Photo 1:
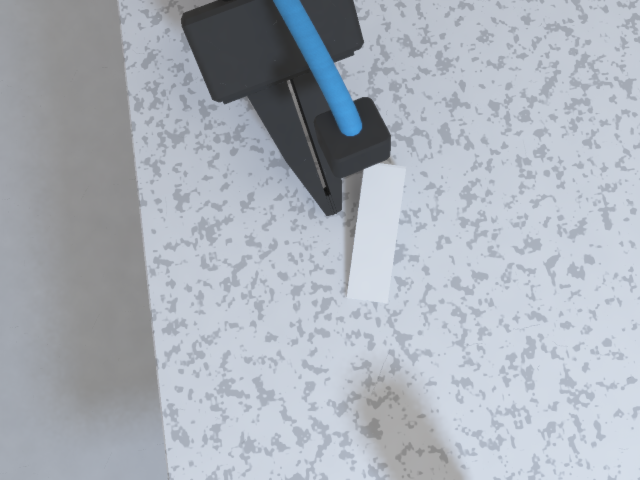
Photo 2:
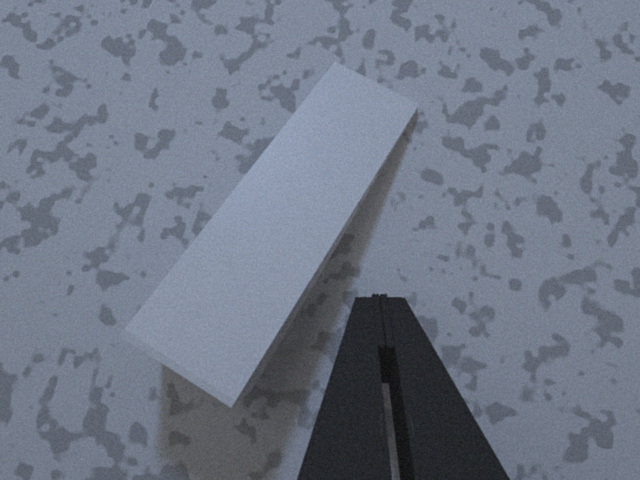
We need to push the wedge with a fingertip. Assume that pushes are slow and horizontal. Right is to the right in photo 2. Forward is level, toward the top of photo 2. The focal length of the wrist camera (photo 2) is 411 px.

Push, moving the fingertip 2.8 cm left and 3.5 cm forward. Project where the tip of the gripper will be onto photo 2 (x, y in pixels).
(288, 207)

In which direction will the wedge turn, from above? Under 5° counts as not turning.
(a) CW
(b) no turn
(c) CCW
c
